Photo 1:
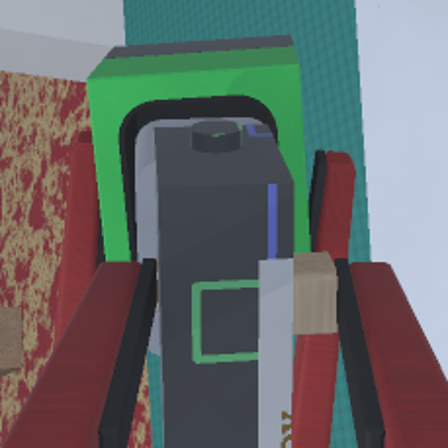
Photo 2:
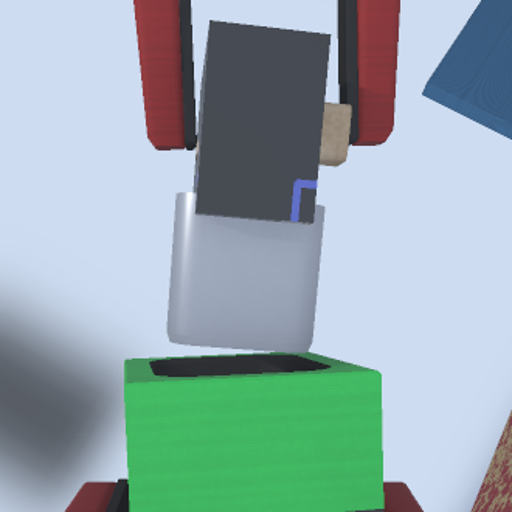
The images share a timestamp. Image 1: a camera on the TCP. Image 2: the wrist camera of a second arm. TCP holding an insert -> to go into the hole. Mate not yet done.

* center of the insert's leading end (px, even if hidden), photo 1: [203, 205]
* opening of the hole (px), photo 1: [203, 199]
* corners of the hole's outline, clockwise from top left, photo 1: [120, 107], [270, 97], [282, 288], [139, 297]
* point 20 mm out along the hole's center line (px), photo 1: [197, 240]
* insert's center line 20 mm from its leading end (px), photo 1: [212, 253]
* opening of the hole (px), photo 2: [233, 364]
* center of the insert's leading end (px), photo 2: [233, 339]
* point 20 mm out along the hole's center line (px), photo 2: [228, 242]
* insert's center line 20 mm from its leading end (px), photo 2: [243, 217]
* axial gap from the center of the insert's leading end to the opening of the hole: 4.1 mm
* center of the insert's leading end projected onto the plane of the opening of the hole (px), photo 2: [234, 363]
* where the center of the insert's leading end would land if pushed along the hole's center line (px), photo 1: [204, 197]
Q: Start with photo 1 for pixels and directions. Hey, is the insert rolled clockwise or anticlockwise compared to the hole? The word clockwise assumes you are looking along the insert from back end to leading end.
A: clockwise
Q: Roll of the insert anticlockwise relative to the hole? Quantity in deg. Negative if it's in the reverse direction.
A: -4
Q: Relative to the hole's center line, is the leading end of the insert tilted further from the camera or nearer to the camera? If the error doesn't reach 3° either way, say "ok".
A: ok
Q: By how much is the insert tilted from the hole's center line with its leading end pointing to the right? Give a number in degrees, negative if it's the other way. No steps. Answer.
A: -7
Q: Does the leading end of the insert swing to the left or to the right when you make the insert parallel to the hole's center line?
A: right
